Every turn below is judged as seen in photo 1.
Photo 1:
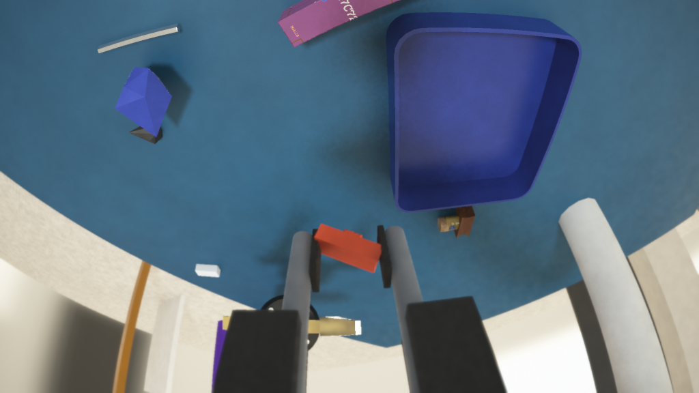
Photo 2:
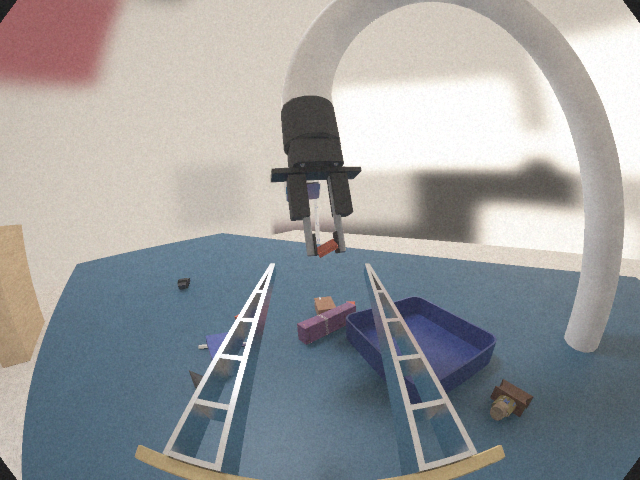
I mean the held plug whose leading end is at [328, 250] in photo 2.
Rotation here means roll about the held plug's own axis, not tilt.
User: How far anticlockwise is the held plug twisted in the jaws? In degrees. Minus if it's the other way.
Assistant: -25
